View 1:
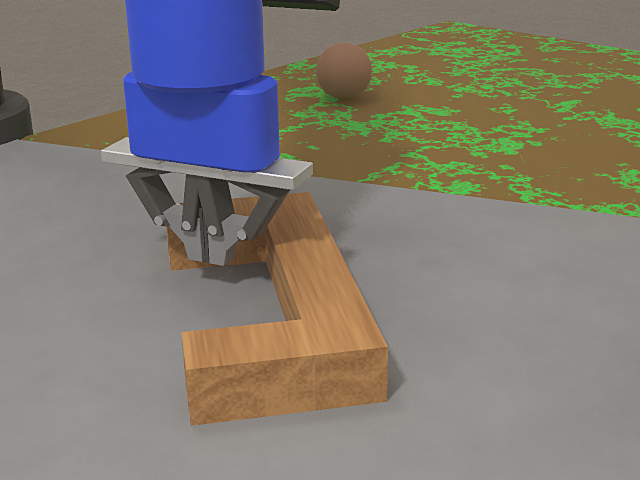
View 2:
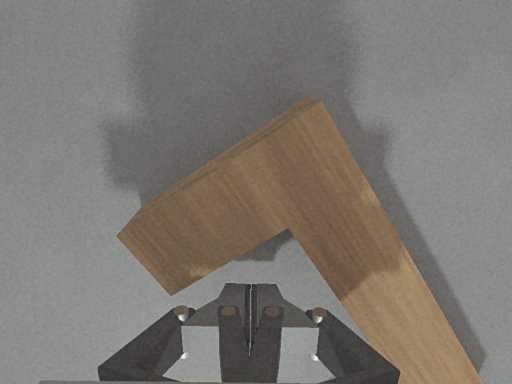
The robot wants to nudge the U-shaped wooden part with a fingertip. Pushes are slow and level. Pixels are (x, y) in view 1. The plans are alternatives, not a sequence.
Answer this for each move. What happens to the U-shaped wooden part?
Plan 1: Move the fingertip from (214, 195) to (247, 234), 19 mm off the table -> It slides along with almost no turn.
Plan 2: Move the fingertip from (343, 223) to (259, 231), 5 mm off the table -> It slides, and turns counterclockwise by about 15° (seen from above).
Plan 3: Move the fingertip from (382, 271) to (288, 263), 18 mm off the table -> It slides, and turns counterclockwise by about 20° (seen from above).
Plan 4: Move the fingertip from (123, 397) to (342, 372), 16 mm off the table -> It slides, and turns counterclockwise by about 25° (seen from above).
